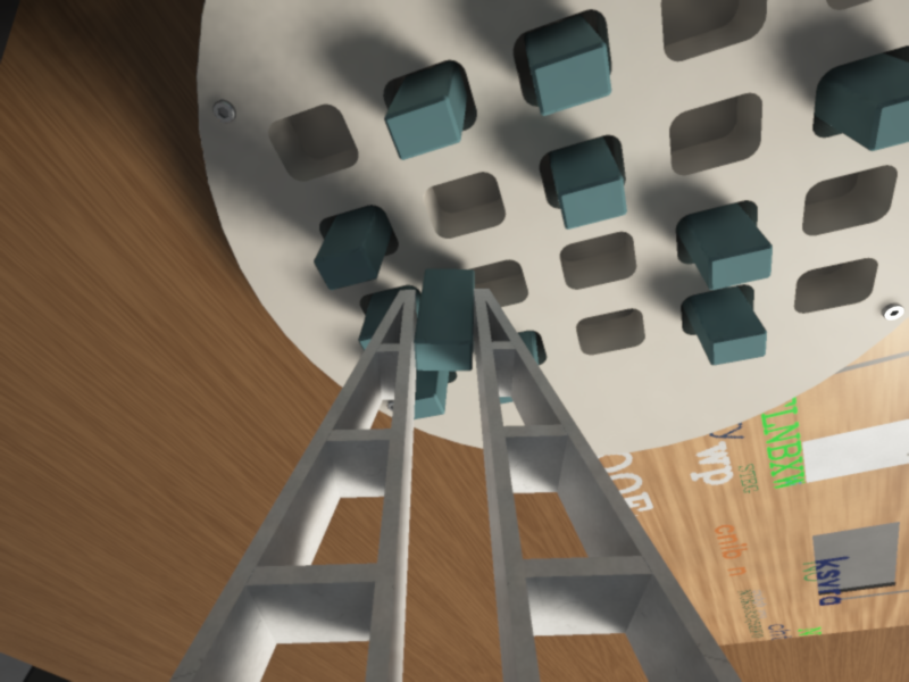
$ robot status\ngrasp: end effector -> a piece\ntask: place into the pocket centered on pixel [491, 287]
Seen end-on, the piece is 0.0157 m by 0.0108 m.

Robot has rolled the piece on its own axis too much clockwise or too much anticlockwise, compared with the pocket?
clockwise
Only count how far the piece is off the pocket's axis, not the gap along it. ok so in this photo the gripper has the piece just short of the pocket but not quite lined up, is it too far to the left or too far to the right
too far to the left
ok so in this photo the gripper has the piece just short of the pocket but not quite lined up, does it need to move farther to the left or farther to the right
farther to the right
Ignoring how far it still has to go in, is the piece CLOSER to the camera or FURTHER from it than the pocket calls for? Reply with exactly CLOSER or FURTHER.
CLOSER
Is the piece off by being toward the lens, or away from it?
Toward the lens, 2 mm.
